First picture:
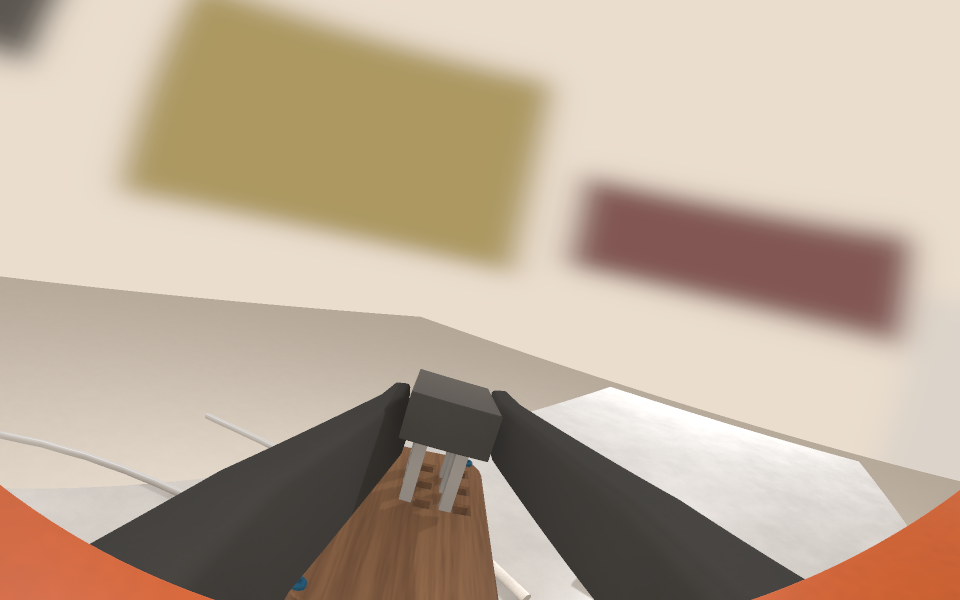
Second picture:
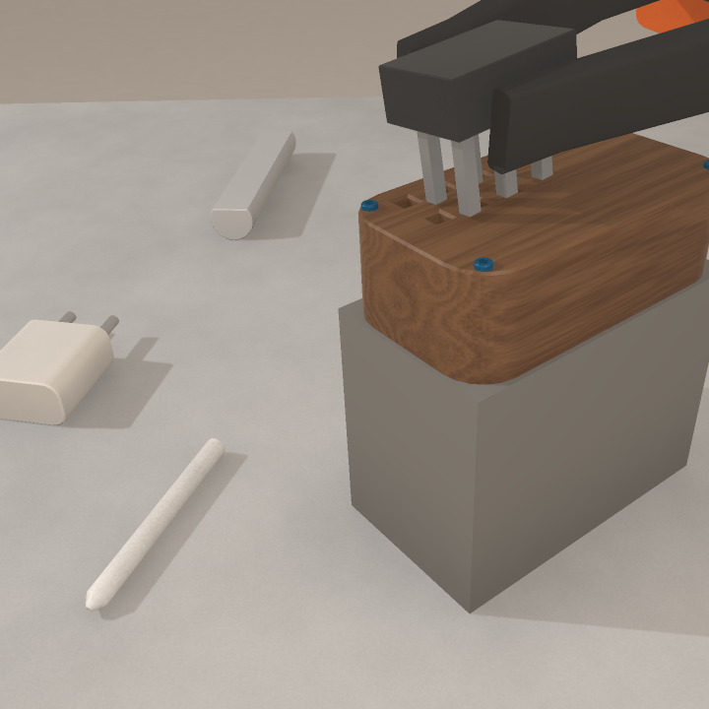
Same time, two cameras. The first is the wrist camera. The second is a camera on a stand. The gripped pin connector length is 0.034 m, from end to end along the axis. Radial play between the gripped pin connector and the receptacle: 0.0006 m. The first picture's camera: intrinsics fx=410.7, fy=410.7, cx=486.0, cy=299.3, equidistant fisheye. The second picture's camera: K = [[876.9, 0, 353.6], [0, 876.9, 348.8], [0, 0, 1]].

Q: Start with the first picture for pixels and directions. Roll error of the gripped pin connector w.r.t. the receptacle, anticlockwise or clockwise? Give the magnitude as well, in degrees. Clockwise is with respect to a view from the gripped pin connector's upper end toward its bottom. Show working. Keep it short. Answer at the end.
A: Across its bottom, its midline runs from (403, 480) to (449, 492)
Matched to the receptacle, that would run from (403, 480) to (449, 492)
So it's rolled about 0°
Final answer: 0°
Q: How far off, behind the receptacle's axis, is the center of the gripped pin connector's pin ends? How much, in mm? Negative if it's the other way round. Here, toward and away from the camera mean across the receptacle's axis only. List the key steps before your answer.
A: The first picture: bottom at (426, 486), receptacle at (442, 487)
The second picture: bottom at (489, 188), receptacle at (458, 194)
Let g be the gap along the axis, d the offset away from the first picture's camera, and s the offset to the right in the first picture
s ≈ -5.2 mm
In the first picture it looks -1.0 mm out along the axis: 0.86 g + 0.5 d + 0.01 s = -1.0
In the second picture it looks 1.6 mm out along the axis: 0.91 g - 0.26 d + 0.32 s = 1.6
Solving: g = 2.0 mm, d = -5.4 mm
Final answer: -5.4
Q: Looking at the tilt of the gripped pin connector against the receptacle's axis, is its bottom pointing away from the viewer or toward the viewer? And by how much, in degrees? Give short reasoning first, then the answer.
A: If it were straight, the gripped pin connector would be seen about 59° from end-on
It's seen about 65° from end-on
Its upper end leans 65 - 59 = 6° away from the viewer, so its bottom points toward the viewer
Final answer: toward, 6°
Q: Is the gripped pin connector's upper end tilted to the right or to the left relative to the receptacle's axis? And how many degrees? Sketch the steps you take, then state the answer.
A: Bottom at (426, 486)
30 mm back along its center line: (452, 402)
If it were straight, that would be at (444, 402)
The difference has a component of 7.8 px to the right
At about 3.3 px/mm, that's 7.8 / 3.3 = 2.4 mm
Its upper end leans asin(2.4 / 30) = 5° that way, so its bottom points to the left
Final answer: right, 5°
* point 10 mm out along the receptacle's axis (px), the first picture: (448, 462)
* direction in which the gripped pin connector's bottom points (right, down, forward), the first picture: [-0.29, 0.96, -0.04]
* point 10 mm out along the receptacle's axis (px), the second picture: (459, 156)
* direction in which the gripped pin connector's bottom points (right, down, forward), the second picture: [0.17, 0.83, 0.54]
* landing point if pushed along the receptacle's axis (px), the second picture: (489, 195)
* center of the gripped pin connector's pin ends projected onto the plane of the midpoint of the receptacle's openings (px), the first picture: (425, 491)
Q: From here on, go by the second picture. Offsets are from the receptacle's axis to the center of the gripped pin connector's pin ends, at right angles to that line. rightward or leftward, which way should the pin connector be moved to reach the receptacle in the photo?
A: leftward
